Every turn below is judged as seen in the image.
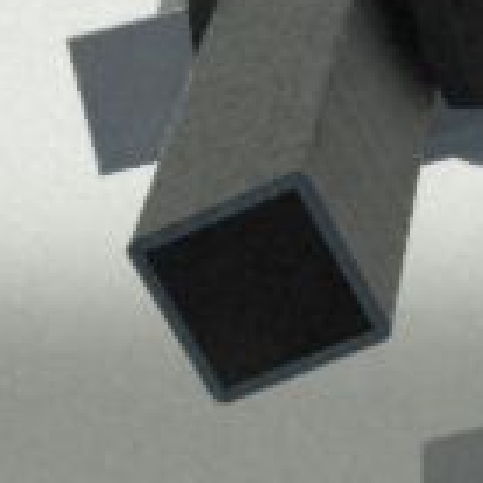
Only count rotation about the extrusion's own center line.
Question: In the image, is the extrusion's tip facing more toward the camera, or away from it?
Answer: Toward
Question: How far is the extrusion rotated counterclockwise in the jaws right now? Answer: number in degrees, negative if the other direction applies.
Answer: +10
